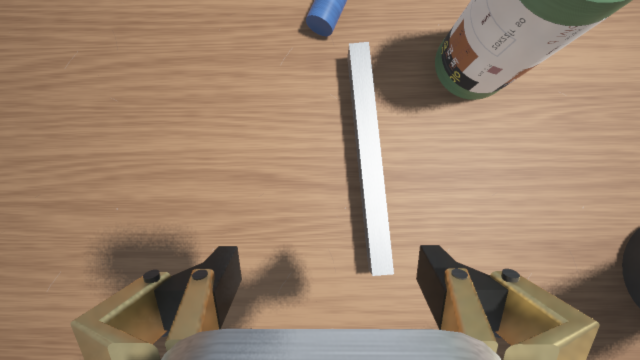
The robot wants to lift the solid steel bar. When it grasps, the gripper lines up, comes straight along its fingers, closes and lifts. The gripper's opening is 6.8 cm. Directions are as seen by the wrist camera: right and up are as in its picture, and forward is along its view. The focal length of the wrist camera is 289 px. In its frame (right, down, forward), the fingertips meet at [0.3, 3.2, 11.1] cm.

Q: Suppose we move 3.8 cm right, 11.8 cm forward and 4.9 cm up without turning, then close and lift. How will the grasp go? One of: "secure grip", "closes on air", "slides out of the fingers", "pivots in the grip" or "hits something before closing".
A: secure grip

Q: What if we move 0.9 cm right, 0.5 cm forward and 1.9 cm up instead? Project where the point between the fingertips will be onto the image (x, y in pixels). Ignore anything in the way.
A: [350, 212]

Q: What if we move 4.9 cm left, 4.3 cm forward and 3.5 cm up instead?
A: [232, 173]
